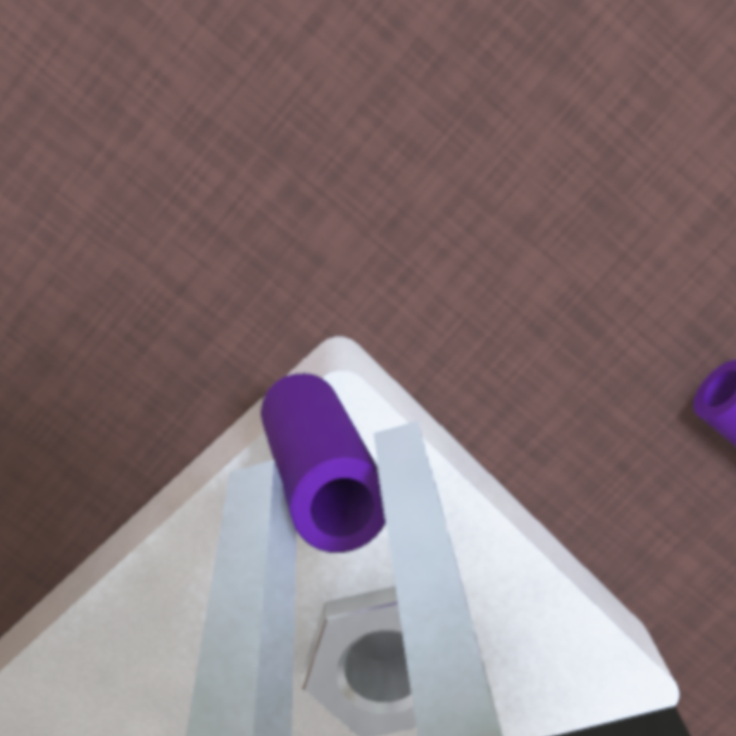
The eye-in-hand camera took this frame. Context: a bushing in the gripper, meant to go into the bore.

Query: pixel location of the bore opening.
[385, 672]
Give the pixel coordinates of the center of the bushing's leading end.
[300, 411]
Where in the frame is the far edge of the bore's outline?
[387, 707]
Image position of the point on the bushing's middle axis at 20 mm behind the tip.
[324, 465]
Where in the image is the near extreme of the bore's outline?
[383, 636]
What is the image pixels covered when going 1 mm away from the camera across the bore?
5.3
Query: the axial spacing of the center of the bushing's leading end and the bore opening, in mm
2.7
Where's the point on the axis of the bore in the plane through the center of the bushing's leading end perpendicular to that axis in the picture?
[387, 683]
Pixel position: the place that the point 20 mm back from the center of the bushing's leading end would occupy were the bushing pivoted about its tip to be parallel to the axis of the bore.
[299, 475]
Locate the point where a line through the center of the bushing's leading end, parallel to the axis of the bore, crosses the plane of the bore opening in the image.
[300, 404]
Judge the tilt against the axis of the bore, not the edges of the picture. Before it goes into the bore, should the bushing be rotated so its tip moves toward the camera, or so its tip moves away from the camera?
It should be rotated so its tip moves toward the camera.
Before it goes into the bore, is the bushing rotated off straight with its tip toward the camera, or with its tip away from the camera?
It's rotated with its tip away from the camera.
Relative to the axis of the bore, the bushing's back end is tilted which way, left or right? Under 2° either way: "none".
right
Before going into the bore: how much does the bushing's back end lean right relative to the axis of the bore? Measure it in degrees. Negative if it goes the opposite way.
9.1
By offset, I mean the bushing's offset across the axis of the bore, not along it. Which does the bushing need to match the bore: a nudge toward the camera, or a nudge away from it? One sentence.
It needs a nudge away from the camera.
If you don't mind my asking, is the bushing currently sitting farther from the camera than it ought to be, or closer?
closer
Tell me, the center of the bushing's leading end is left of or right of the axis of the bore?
left
